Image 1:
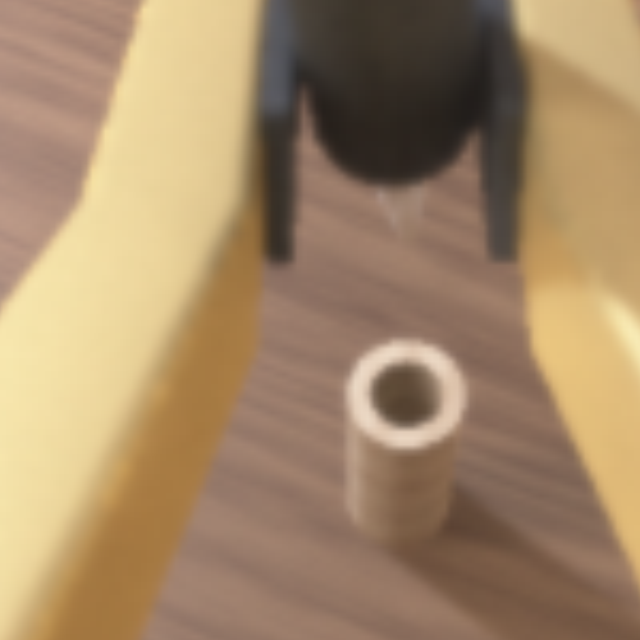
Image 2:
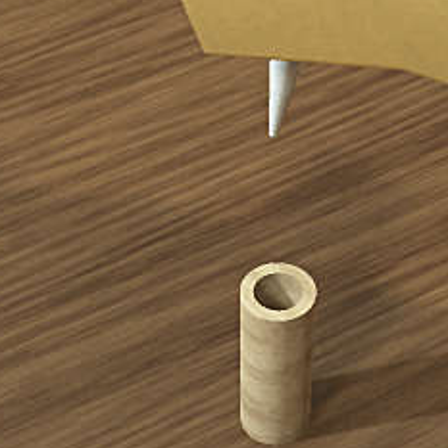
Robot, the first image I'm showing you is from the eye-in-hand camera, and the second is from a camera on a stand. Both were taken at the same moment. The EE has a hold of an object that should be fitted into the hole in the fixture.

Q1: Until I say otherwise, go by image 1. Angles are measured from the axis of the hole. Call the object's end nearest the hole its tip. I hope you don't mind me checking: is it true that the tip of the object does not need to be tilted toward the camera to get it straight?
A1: No

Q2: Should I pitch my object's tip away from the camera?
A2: No.

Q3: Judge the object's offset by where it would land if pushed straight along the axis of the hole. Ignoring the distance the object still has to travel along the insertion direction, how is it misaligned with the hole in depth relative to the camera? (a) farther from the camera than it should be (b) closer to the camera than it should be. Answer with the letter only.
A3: a

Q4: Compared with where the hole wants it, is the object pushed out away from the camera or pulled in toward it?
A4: Pushed out
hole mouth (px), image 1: (406, 394)
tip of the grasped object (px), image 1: (407, 235)
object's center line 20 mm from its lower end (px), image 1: (398, 149)
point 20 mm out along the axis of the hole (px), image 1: (413, 304)
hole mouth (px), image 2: (278, 291)
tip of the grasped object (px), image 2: (273, 132)
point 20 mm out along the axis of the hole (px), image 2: (280, 194)
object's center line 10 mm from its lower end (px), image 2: (283, 83)
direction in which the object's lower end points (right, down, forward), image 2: [-0.10, 0.47, 0.88]
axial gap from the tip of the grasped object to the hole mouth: 31.6 mm
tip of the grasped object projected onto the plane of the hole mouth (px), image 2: (270, 292)
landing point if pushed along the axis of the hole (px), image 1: (398, 387)

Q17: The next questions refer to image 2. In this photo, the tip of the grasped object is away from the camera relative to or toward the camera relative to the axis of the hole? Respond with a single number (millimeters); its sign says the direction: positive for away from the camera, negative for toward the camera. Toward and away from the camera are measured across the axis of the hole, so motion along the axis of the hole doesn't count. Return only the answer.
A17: -0.3
